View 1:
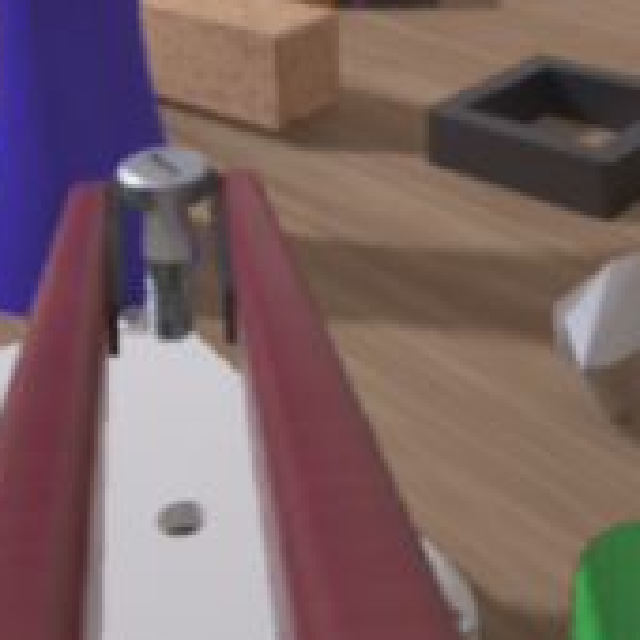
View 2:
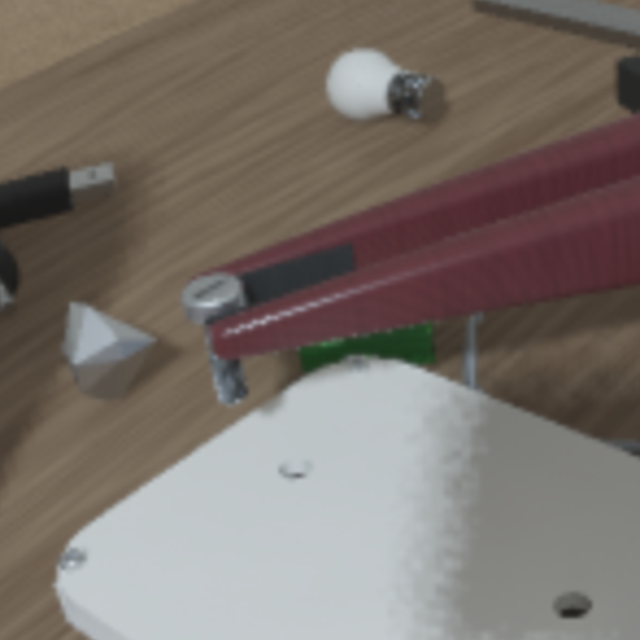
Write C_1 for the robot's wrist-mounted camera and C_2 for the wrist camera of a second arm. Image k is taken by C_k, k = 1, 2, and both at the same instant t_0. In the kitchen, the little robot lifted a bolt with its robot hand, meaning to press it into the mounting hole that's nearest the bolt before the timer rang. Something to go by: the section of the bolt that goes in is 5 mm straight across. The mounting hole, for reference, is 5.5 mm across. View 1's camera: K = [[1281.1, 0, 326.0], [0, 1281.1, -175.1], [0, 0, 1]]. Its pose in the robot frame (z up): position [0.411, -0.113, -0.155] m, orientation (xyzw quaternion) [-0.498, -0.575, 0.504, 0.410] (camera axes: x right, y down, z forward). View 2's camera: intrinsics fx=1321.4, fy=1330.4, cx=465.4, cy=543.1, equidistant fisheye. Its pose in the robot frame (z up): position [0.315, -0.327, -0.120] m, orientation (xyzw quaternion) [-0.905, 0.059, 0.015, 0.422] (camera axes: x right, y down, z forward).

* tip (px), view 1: (172, 331)
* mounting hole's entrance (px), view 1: (182, 518)
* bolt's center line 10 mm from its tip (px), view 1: (168, 245)
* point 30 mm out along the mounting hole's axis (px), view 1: (168, 251)
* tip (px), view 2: (233, 396)
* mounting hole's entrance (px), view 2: (294, 468)
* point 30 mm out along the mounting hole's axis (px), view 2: (264, 310)
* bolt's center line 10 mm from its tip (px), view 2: (221, 341)
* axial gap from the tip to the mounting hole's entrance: 16.9 mm
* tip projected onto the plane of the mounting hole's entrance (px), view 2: (252, 482)
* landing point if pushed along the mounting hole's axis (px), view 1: (180, 473)
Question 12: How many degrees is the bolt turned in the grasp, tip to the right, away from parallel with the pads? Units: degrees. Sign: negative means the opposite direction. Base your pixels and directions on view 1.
0
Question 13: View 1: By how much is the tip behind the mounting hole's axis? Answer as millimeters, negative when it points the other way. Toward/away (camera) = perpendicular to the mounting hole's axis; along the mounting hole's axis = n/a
7.4
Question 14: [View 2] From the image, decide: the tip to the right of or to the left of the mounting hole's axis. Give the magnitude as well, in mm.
left, 7.3 mm
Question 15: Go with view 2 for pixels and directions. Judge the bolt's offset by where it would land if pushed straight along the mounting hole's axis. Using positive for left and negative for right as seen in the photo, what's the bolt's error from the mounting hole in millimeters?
+7.3 mm
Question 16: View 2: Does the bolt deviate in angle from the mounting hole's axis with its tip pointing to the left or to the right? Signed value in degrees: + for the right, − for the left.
0
